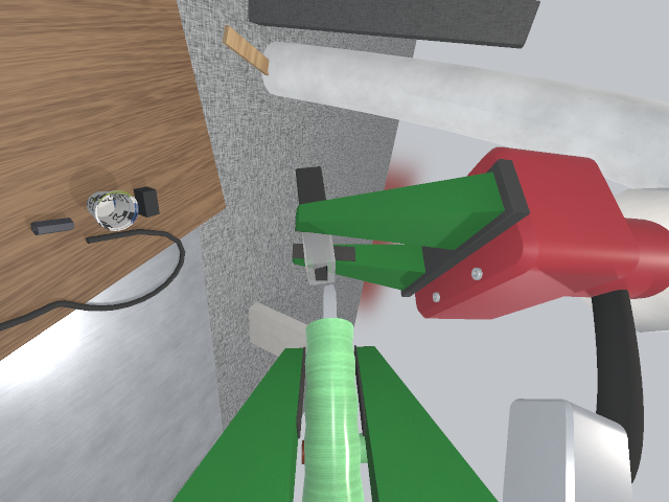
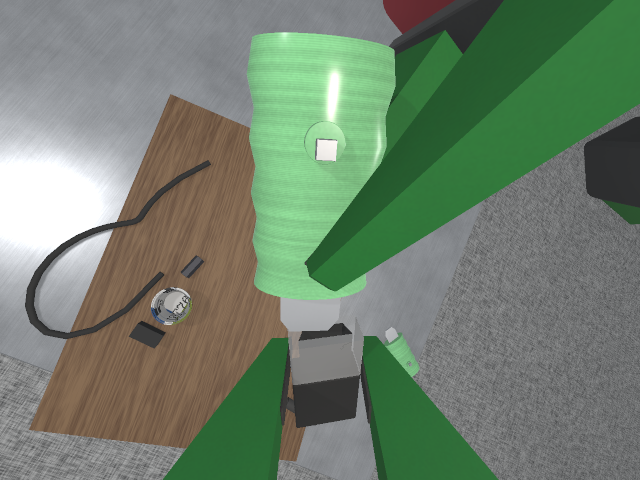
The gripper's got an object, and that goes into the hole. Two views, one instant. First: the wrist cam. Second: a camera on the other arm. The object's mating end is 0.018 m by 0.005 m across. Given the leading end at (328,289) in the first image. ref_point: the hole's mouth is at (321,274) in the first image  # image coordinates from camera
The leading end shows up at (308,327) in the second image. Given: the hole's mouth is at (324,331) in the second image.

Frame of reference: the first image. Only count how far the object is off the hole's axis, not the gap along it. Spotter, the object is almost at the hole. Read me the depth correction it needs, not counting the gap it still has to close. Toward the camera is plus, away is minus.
+5.7 mm
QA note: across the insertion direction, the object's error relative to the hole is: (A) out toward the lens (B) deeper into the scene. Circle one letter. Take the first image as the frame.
B
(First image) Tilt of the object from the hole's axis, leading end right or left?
right
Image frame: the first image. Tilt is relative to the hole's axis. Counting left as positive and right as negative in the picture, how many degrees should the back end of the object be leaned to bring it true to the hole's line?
-6°
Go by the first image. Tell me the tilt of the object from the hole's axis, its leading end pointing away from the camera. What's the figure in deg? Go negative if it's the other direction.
+5
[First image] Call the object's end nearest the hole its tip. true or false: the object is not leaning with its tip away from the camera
false
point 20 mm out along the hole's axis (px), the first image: (327,321)
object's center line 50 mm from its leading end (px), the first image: (331,423)
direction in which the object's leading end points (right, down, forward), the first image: [-0.03, -0.87, 0.49]
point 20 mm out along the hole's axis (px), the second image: (324,285)
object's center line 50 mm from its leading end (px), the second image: (317,170)
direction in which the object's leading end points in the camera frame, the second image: [-0.06, 0.92, 0.39]
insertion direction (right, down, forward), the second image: [0.01, 0.87, 0.50]
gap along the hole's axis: 5.3 mm
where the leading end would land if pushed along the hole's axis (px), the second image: (309,338)
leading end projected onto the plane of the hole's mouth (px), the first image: (327,278)
